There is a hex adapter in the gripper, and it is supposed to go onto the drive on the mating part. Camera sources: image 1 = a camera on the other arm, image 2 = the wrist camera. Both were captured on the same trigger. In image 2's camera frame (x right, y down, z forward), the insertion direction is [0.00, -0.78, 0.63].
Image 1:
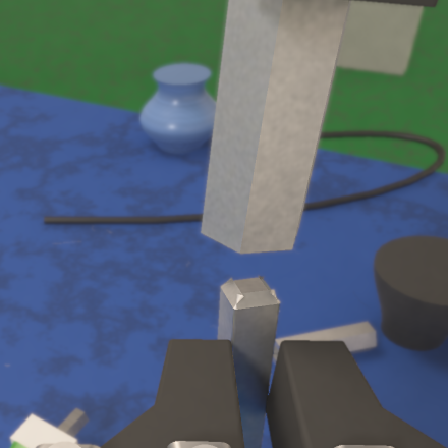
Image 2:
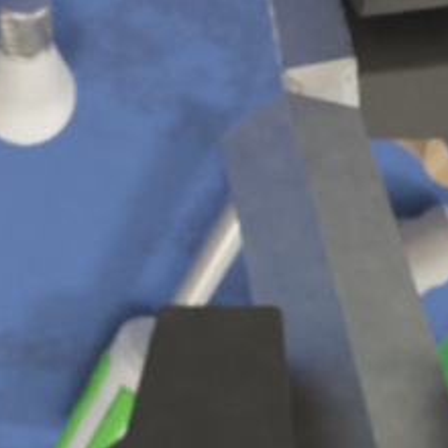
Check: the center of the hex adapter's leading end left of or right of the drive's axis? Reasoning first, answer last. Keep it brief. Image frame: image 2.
Leading end at x=292, y=148, drive at x=323, y=100
Gap along the axis ≈ 6.0 mm
Pushed straight on, it lands at x=283, y=102
Its miss has a component of 39.5 px left
Scale that way ≈ 11.37 px/mm
Offset = 39.5 / 11.37 = 3.5 mm
Answer: left
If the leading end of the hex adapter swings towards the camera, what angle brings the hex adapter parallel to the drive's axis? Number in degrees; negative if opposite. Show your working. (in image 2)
Leading end at x=292, y=148
30 mm back along its center line: x=362, y=423
If it were straight, that would be at x=345, y=442
The difference has a component of 14.3 px towards the camera
At about 7.44 px/mm, that's 14.3 / 7.44 = 1.9 mm
Its rear end leans asin(1.9 / 30) = 4° that way, so its leading end points away from the camera
Answer: +4
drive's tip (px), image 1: x=250, y=285
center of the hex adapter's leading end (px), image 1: x=250, y=231
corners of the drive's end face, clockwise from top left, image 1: x=225, y=278, x=262, y=273, x=276, y=292, x=237, y=297
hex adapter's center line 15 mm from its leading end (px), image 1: x=270, y=115
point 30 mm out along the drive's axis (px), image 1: x=274, y=33
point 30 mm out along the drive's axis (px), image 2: x=381, y=371
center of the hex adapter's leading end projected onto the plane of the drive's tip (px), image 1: x=246, y=272
